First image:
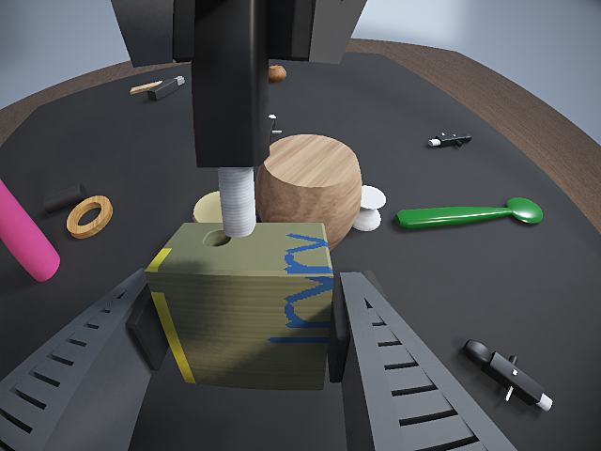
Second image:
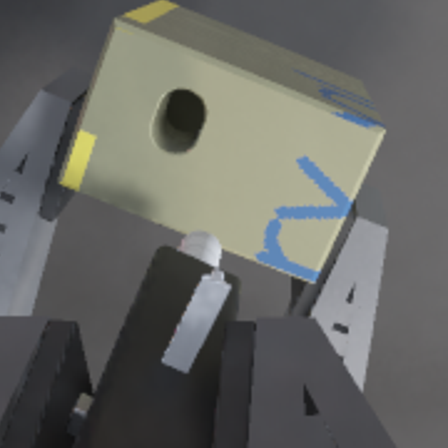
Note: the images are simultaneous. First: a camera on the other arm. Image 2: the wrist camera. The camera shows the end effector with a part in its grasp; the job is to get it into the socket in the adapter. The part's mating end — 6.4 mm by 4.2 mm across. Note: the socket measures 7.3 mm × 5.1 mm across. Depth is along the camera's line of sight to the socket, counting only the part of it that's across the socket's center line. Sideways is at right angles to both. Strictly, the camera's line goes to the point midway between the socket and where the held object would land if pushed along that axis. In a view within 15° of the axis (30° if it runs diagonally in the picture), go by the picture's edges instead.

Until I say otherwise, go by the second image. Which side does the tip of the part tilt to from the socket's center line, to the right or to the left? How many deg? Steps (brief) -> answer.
Tip at (196, 257)
30 mm back along its center line: (146, 429)
If it were straight, that would be at (146, 429)
The difference has a component of 0.5 px to the right
At about 14.84 px/mm, that's 0.5 / 14.84 = 0.0 mm
Its tail end leans asin(0.0 / 30) = 0° that way
Answer: 0 degrees

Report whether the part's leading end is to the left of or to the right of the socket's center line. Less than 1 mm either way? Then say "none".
right

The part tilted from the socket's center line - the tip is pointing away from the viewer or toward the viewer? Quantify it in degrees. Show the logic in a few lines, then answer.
If it were straight, the part would be seen about 24° from end-on
It's seen about 24° from end-on
Its tail end leans 24 - 24 = 0°
Answer: 0 degrees

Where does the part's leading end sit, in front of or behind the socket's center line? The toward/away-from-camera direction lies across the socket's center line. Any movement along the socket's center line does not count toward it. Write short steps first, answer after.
The second image: tip at (196, 257), socket at (178, 121)
The first image: tip at (240, 228), socket at (218, 237)
Let g be the gap along the axis, d the offset away from the second image's camera, and s the offset to the right in the second image
s ≈ 7.4 mm
In the second image it looks 10.6 mm out along the axis: 0.26 g + 0.95 d - 0.17 s = 10.6
In the first image it looks 0.9 mm out along the axis: 0.9 g - 0.41 d - 0.15 s = 0.9
Solving: g = 7.0 mm, d = 10.6 mm
Answer: behind
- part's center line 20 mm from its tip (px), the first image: (232, 85)
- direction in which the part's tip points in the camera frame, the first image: [0.00, 0.92, 0.40]
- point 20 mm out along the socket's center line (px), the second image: (142, 176)
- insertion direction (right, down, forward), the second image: [0.00, -0.31, 0.95]
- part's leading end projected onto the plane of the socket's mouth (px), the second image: (203, 233)
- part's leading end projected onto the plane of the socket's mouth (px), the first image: (244, 268)
